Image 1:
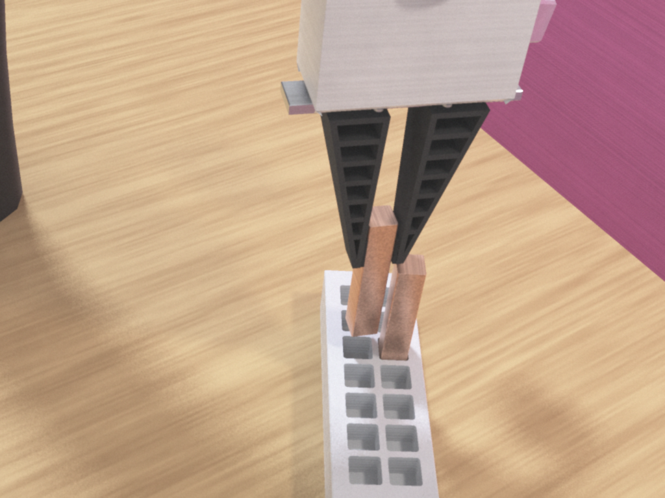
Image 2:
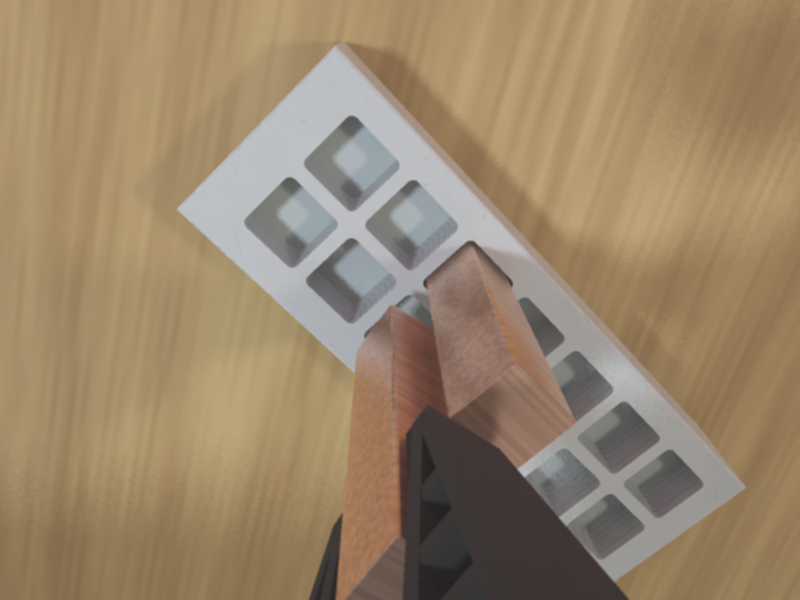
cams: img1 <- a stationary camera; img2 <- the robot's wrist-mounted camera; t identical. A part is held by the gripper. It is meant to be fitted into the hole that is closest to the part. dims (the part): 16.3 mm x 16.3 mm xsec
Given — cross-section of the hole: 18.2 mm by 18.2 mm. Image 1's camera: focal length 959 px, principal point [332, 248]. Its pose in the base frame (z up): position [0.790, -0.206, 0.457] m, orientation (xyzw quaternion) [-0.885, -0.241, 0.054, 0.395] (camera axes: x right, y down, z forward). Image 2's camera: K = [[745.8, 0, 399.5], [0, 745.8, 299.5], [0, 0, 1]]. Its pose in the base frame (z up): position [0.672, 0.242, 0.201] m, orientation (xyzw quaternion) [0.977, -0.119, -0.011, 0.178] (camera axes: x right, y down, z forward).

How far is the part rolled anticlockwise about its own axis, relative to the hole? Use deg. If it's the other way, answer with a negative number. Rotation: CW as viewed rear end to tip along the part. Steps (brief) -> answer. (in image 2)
Across its tip, its midline runs from [372, 328] to [425, 361]
Matched to the hole, that would run from [377, 323] to [421, 366]
So it's rolled about 12° anticlockwise
Answer: 12
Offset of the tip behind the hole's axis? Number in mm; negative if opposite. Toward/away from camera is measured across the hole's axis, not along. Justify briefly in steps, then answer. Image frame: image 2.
Image 2: tip at [399, 345], hole at [408, 336]
Image 1: tip at [361, 325], hole at [357, 347]
Let g be the gap along the axis, d the offset away from image 2's camera, and s the offset to the right in image 2
s ≈ -2.4 mm
In image 2 it looks 2.0 mm out along the axis: 0.4 g + 0.92 d + 0.01 s = 2.0
In image 1 it looks 13.4 mm out along the axis: 0.66 g - 0.65 d - 0.37 s = 13.4
Solving: g = 14.8 mm, d = -4.2 mm
Answer: -4.2
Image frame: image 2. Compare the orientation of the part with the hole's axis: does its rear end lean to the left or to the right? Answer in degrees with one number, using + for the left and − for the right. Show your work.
Tip at [399, 345]
50 mm back along its center line: [404, 451]
If it were straight, that would be at [404, 451]
The difference has a component of 0.0 px to the right
At about 5.26 px/mm, that's 0.0 / 5.26 = 0.0 mm
Its rear end leans asin(0.0 / 50) = 0° that way
Answer: 0
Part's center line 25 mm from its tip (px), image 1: [366, 297]
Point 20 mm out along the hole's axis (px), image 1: [361, 325]
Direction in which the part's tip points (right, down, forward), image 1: [-0.09, 0.72, 0.68]
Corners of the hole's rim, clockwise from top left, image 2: [361, 335], [409, 292], [454, 337], [406, 378]
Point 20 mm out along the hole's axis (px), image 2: [410, 368]
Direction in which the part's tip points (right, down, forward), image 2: [-0.02, -0.35, 0.94]
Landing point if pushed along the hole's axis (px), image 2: [398, 322]
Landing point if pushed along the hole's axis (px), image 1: [358, 341]
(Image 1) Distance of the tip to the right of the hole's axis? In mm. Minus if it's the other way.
0.0
